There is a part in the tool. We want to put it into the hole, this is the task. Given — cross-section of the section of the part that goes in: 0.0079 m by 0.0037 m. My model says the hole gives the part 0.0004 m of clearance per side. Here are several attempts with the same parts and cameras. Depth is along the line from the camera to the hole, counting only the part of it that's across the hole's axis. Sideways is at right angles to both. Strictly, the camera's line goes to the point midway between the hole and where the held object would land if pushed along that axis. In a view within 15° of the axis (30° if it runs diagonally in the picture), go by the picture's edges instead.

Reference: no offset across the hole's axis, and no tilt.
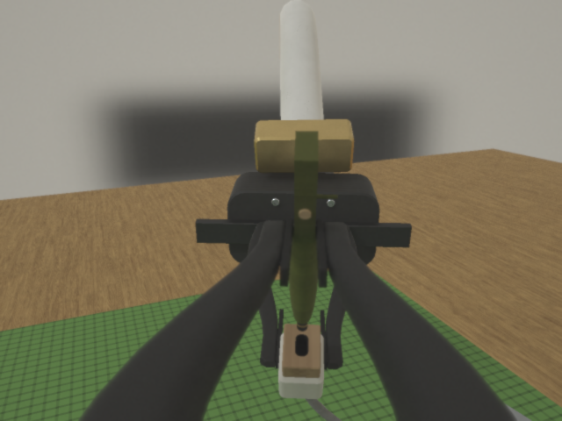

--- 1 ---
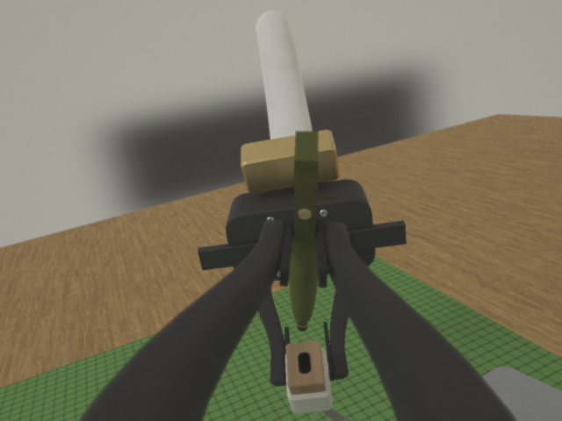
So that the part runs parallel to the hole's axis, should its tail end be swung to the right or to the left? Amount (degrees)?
left, 7 deg

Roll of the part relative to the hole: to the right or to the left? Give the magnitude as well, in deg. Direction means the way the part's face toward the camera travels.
left, 5 deg

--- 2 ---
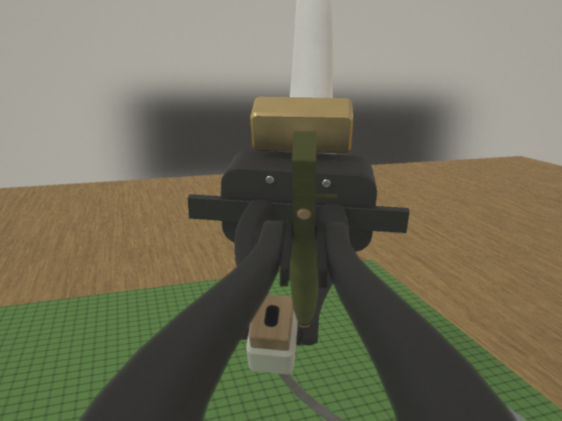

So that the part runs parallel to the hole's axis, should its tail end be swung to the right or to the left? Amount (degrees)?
right, 1 deg

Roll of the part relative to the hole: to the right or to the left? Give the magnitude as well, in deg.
right, 3 deg

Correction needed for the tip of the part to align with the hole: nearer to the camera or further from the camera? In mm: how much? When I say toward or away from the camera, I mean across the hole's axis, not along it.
further, 3.7 mm

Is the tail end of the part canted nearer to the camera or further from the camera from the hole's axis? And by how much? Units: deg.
0 deg

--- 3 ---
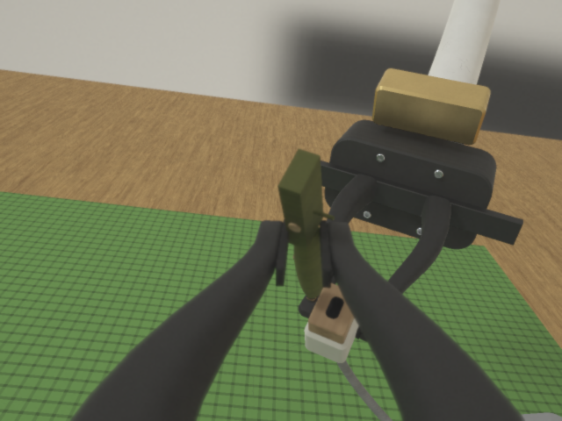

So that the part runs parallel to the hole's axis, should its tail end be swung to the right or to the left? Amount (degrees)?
right, 2 deg

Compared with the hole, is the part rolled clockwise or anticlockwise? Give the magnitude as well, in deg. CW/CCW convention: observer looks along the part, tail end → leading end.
0 deg

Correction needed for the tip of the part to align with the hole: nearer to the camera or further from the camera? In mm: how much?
nearer, 3.5 mm

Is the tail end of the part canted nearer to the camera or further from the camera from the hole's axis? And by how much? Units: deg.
nearer, 7 deg

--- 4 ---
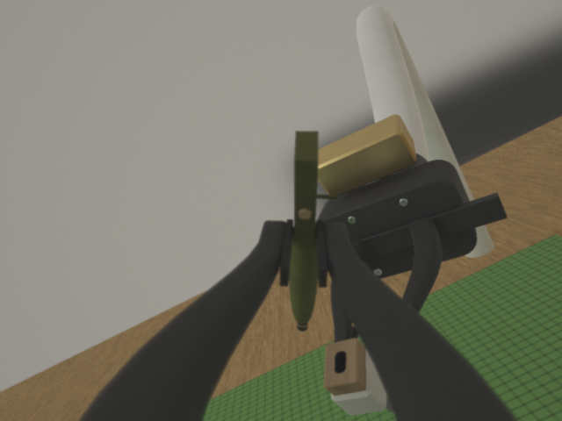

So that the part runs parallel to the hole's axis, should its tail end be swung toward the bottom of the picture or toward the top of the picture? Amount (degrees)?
down, 23 deg

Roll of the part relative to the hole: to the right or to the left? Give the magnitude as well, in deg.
right, 3 deg

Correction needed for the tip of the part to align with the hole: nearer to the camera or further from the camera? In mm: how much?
nearer, 1.3 mm

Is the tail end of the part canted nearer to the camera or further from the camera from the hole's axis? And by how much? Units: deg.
nearer, 23 deg

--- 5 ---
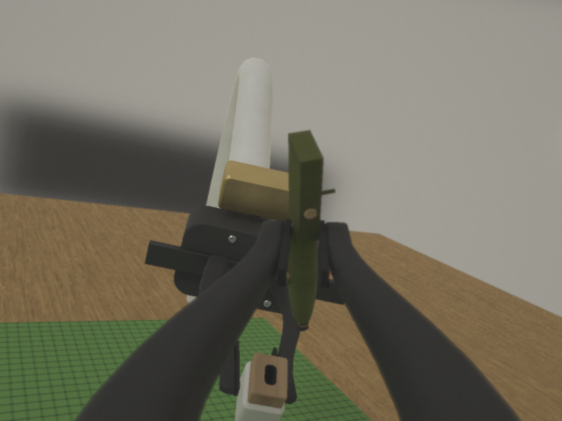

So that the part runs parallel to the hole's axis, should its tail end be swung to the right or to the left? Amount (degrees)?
right, 13 deg

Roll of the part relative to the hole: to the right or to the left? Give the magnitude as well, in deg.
right, 16 deg

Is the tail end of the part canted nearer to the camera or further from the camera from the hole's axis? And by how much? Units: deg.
nearer, 13 deg
